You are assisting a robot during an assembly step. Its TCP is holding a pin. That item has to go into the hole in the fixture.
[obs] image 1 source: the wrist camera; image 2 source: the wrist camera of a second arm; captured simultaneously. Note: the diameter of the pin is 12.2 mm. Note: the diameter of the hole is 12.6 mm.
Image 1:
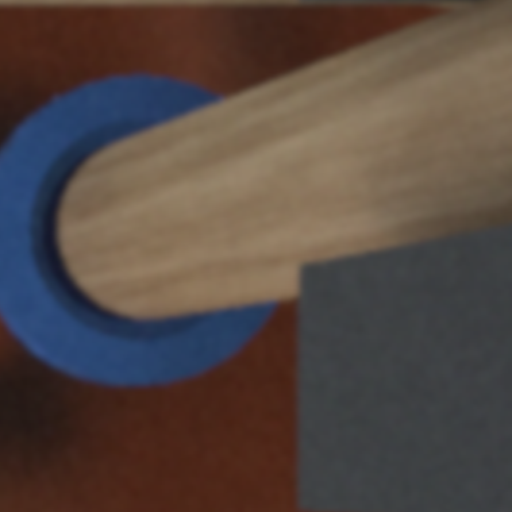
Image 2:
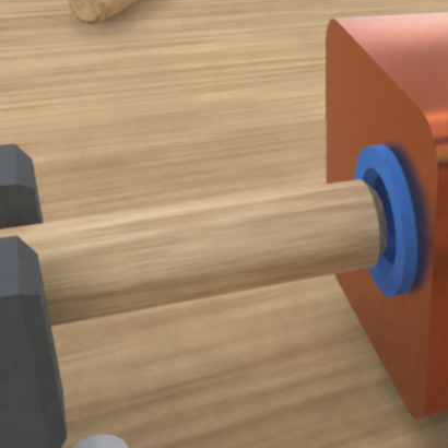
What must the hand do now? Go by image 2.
It's lined up and straight, so guide it straight in.
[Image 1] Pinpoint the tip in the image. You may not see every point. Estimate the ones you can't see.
(140, 229)
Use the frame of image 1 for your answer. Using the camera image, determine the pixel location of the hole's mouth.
(140, 230)
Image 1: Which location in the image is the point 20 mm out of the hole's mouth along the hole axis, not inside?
(276, 193)
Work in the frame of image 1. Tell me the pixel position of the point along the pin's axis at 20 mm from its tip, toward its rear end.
(276, 193)
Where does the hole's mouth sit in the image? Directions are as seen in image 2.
(377, 221)
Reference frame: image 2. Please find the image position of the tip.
(376, 221)
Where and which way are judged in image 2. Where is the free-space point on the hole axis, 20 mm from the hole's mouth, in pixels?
(228, 245)
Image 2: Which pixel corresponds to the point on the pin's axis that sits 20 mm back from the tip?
(227, 245)
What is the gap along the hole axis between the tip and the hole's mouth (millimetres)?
0
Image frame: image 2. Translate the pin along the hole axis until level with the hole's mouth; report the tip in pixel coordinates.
(377, 221)
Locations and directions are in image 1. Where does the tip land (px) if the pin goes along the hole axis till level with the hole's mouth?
(139, 230)
